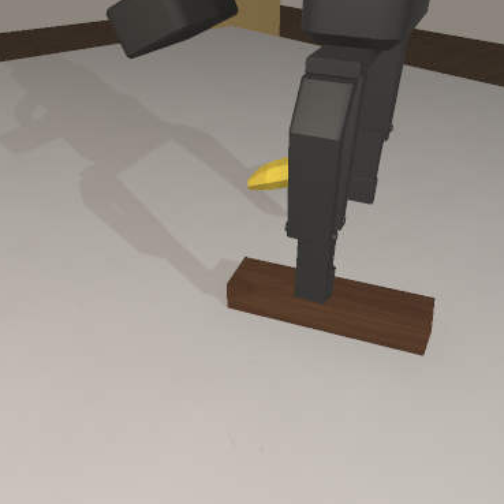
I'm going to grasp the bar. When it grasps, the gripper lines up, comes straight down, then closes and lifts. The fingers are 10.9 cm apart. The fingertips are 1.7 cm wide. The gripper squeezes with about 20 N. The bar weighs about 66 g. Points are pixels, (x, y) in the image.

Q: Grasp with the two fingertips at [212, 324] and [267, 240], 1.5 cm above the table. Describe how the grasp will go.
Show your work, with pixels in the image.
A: Way in: clear.
The fingers overlap it by 0.7 cm from their tips.
Width at the pads: 3.5 cm
Once gripped, the pads press on it head-on.
Weight: about 66 g
Center of mass: [328, 303], 6.5 cm horizontally from the middle of where it's gripped
The pads can hold that.
Answer: It's held firmly, and lifts cleanly.
